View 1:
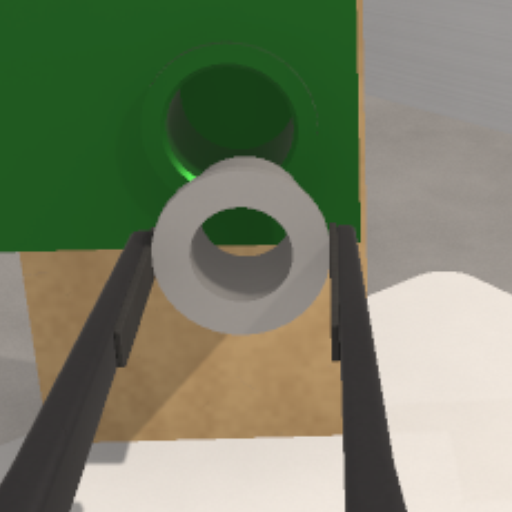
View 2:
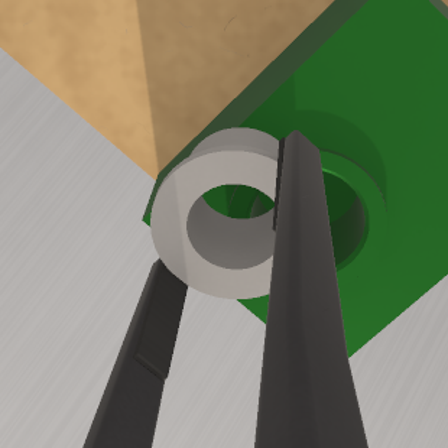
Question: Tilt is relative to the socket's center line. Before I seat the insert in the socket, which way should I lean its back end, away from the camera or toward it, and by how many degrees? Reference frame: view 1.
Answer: Away from the camera, by 2 degrees.

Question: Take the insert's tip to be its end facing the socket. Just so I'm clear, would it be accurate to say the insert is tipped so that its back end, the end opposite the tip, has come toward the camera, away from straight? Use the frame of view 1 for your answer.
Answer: Yes

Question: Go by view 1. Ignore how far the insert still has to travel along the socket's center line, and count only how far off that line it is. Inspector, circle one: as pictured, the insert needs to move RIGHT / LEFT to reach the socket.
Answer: Left

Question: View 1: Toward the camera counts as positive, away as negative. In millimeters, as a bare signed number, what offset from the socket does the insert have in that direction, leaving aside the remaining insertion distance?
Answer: -13.2

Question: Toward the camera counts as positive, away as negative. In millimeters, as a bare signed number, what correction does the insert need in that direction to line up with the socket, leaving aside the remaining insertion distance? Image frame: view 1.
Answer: 13.2

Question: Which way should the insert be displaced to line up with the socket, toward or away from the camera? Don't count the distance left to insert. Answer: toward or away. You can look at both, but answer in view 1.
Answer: toward
